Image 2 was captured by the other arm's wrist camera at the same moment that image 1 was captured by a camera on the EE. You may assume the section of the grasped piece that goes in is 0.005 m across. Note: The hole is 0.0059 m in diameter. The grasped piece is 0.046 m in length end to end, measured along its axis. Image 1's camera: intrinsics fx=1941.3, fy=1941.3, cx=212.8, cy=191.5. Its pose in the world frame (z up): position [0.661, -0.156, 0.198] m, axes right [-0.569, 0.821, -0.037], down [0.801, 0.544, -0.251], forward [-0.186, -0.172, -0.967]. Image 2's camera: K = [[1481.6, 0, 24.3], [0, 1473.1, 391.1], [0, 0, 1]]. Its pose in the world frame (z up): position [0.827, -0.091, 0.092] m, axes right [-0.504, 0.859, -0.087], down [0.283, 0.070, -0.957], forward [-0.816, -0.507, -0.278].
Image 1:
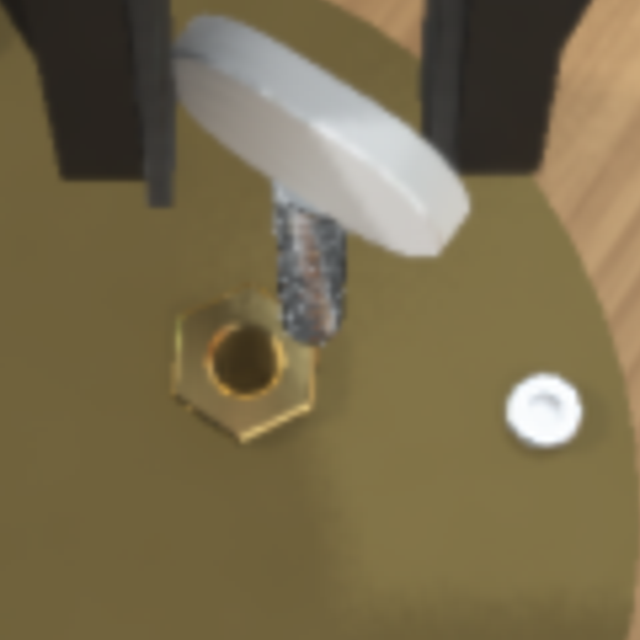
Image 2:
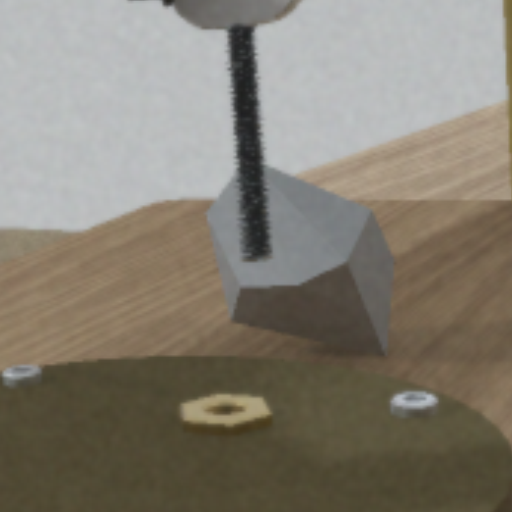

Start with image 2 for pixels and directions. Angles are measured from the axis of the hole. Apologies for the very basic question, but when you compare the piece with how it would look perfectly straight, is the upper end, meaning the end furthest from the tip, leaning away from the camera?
Yes
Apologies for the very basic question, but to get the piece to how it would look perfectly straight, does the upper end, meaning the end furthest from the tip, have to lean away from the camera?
No
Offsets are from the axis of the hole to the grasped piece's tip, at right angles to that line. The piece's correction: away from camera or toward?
Toward the camera.
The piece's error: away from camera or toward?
Away from the camera.
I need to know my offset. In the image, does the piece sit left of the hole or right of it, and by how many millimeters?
Right of it, 5.5 mm
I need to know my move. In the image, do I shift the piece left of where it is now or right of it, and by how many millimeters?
Left of it, 5.5 mm
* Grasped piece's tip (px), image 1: [311, 316]
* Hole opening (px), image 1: [245, 360]
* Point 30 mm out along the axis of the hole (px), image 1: [236, 292]
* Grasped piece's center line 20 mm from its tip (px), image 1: [311, 237]
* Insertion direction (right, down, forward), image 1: [0.04, 0.25, 0.97]
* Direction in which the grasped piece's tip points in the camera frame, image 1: [0.05, 0.33, 0.94]
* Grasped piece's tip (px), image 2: [257, 259]
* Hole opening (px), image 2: [224, 407]
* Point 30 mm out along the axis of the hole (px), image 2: [214, 201]
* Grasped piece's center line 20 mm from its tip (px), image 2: [246, 115]
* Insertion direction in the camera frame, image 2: [0.09, 0.96, 0.28]
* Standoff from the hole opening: 21.3 mm
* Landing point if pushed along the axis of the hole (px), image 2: [263, 403]
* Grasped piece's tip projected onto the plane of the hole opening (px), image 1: [308, 362]
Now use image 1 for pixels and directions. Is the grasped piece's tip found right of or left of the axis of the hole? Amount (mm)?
5.6 mm right
